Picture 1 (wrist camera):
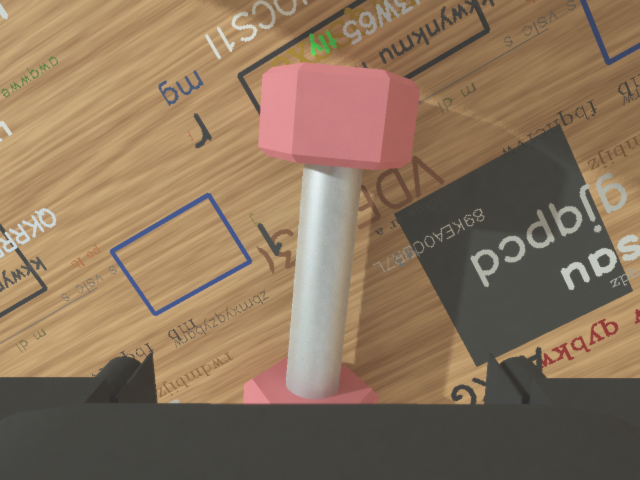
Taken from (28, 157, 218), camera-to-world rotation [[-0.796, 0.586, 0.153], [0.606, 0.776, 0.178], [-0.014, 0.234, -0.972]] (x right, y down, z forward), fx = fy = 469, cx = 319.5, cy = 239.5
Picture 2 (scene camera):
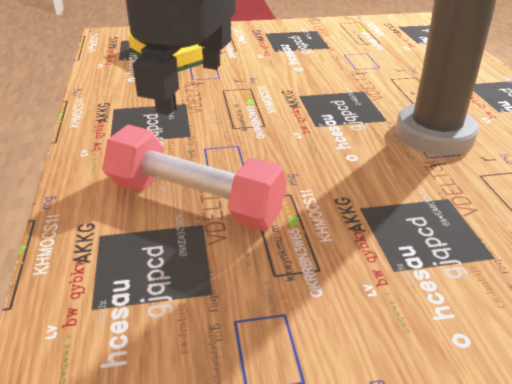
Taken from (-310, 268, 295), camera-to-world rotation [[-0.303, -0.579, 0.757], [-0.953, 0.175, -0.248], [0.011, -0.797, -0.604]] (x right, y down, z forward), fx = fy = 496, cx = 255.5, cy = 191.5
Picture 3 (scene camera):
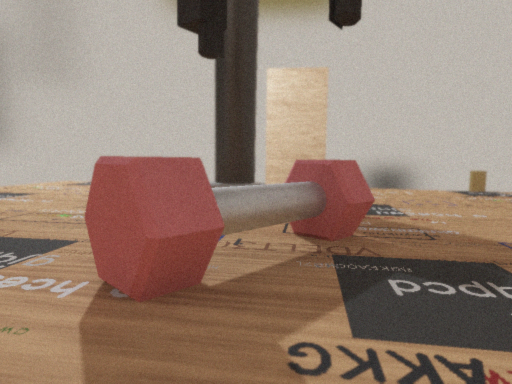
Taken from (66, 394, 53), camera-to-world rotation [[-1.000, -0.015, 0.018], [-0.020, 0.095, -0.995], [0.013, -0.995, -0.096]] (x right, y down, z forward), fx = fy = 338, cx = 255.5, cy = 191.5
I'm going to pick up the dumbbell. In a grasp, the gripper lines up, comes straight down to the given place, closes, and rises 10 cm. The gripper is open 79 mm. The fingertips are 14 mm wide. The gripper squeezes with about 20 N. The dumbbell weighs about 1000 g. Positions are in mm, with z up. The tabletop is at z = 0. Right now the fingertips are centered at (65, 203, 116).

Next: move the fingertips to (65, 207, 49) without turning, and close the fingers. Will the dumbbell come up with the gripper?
No
